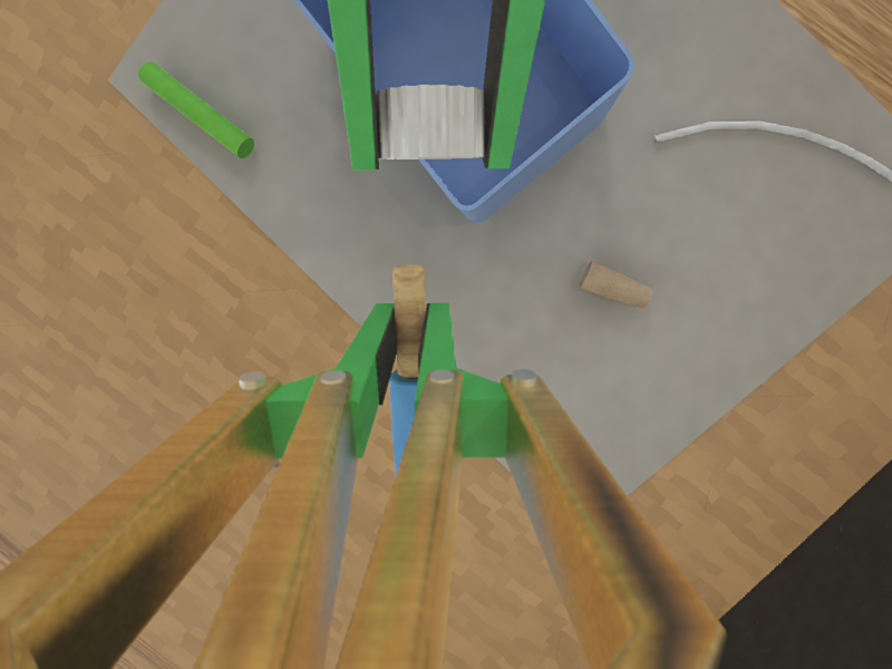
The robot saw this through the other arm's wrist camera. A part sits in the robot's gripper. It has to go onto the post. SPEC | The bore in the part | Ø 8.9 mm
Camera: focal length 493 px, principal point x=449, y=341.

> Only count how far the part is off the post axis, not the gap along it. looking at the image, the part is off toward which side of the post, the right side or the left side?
the right side

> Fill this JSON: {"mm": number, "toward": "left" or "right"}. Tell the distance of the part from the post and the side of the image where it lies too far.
{"mm": 6.9, "toward": "right"}

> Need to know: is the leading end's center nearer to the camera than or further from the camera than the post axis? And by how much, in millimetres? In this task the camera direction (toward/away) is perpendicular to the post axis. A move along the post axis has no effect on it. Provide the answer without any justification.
Further, 1.8 mm

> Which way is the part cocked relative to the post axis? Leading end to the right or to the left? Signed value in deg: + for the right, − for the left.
0.0

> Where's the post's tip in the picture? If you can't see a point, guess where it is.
x=408, y=266

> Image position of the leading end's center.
x=431, y=158

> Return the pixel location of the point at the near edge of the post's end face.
x=408, y=269

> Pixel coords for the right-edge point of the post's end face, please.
x=421, y=266

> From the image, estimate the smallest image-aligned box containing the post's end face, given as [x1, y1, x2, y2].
[395, 264, 421, 269]

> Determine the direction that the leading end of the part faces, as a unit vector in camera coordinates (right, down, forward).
[0.01, 0.94, 0.33]

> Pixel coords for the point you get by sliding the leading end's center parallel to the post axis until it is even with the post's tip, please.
x=434, y=264
